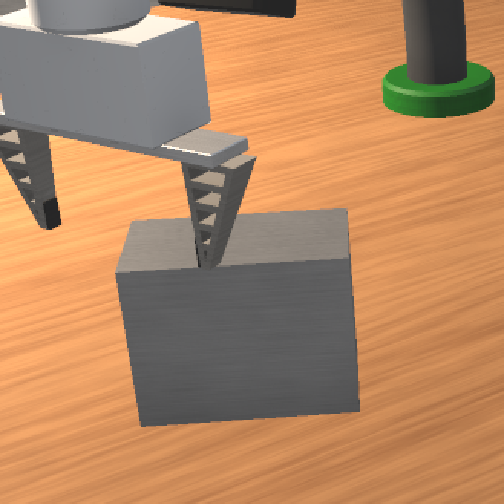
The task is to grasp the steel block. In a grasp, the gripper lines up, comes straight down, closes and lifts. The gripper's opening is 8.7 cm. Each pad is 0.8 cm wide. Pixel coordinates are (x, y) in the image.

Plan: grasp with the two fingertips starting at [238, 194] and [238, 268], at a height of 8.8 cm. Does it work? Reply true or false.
false
